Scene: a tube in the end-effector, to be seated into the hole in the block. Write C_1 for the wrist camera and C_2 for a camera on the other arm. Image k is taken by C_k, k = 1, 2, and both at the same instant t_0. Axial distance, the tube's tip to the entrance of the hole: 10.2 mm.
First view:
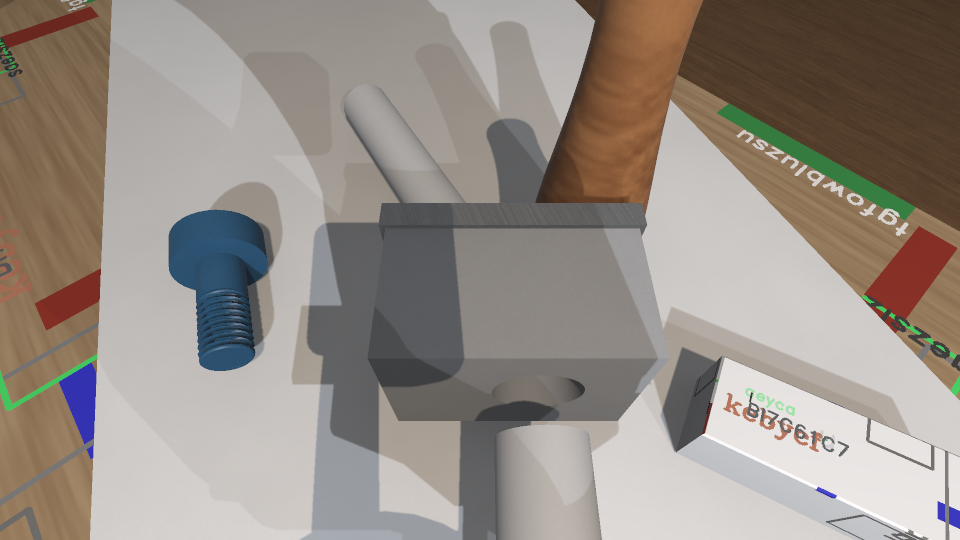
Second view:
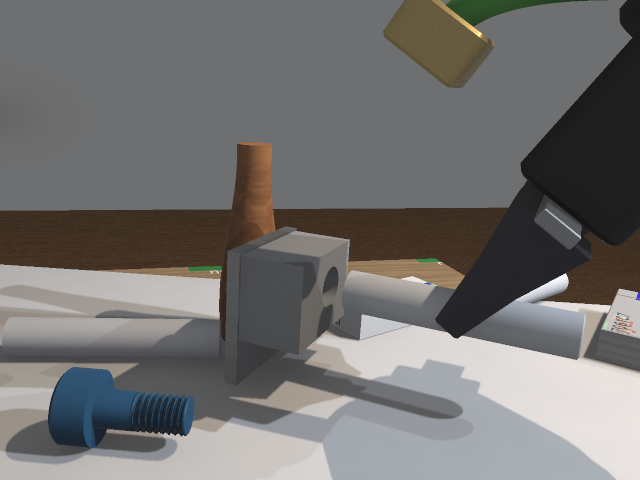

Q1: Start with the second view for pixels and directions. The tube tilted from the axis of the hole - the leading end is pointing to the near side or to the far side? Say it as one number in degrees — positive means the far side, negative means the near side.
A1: 0.0
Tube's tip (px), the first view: x=541, y=437
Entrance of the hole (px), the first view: x=538, y=392
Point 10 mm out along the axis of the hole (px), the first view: x=541, y=437
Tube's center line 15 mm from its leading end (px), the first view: x=546, y=514
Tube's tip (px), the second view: x=349, y=290
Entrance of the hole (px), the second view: x=330, y=287
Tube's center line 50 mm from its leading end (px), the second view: x=448, y=310
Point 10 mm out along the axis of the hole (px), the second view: x=349, y=290
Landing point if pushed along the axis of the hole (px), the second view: x=330, y=286
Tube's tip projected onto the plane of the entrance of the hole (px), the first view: x=538, y=392
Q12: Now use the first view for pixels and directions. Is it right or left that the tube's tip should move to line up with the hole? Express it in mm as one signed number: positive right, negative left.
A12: 0.0
